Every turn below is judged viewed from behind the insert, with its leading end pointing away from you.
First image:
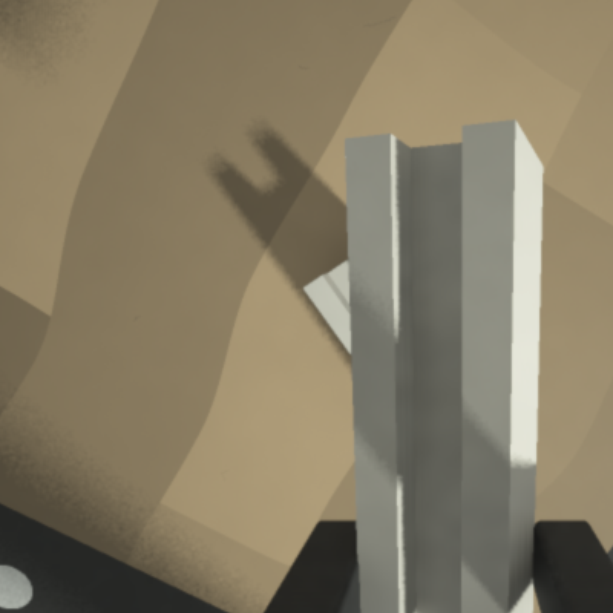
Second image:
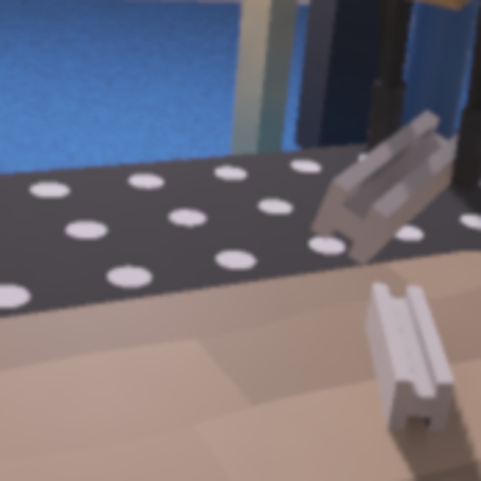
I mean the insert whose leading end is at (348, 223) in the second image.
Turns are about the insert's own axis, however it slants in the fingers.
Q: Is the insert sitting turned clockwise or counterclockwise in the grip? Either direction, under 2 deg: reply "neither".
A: counterclockwise
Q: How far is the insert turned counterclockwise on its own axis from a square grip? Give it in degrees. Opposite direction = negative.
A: 18
